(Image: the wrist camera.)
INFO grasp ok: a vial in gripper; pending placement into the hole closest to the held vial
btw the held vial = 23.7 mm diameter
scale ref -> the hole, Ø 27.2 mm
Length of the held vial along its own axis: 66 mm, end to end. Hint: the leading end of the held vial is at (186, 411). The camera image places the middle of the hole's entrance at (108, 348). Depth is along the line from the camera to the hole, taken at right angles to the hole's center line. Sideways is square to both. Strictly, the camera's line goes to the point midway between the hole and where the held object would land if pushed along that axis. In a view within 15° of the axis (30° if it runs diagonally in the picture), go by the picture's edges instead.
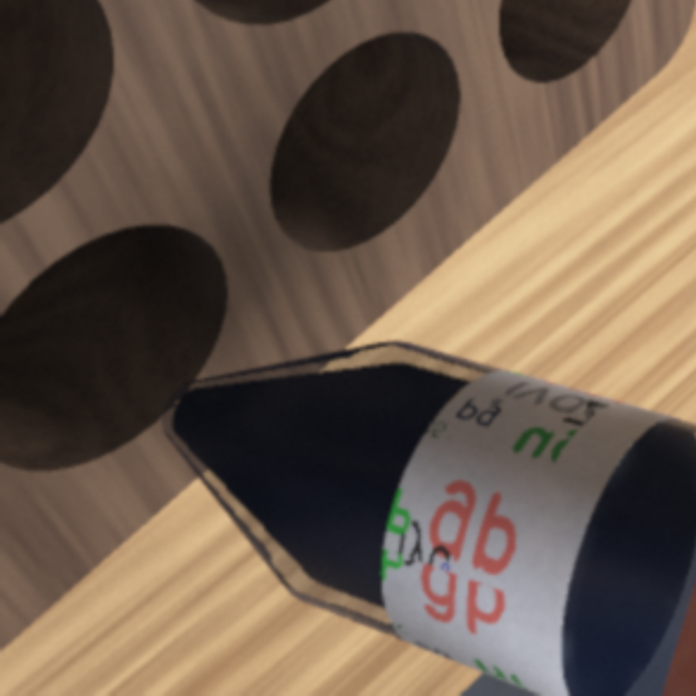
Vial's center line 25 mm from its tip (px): (397, 481)
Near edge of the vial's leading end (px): (169, 398)
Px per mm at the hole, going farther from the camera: 6.9
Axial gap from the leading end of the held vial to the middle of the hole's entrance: 0.0110 m
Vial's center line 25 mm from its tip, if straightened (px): (364, 555)
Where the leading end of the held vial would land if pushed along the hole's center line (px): (117, 355)
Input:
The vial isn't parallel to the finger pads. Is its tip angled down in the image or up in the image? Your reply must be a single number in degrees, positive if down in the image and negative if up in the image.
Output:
16
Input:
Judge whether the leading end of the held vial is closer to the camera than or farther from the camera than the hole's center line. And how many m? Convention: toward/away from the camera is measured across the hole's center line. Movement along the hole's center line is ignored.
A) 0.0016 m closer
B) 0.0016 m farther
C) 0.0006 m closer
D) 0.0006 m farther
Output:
B
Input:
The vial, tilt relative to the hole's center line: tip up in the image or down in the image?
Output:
Down
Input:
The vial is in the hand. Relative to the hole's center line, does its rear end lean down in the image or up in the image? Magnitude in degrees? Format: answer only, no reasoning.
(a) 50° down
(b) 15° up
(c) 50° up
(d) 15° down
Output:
b
